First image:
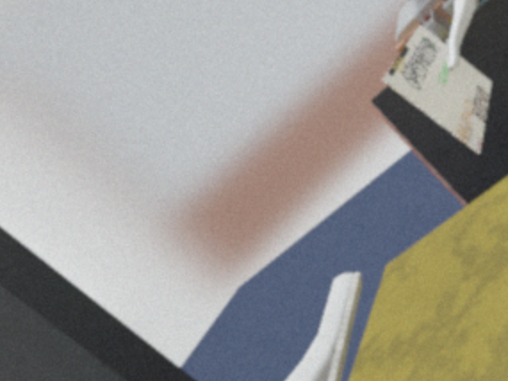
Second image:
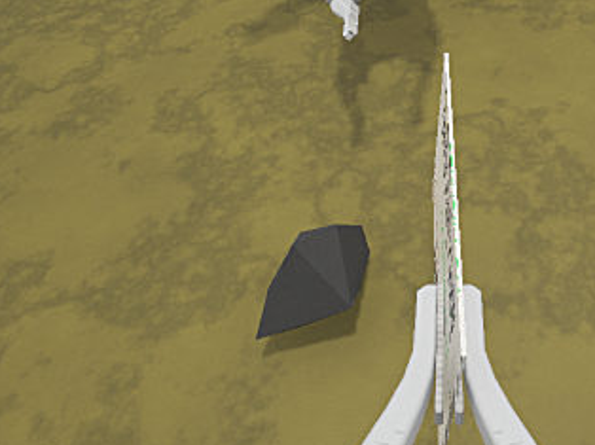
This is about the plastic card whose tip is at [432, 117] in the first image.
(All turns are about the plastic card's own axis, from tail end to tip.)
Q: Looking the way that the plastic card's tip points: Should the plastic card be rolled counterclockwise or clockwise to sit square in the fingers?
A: Counterclockwise
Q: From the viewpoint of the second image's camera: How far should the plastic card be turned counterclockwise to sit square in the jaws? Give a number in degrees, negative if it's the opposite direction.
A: 5
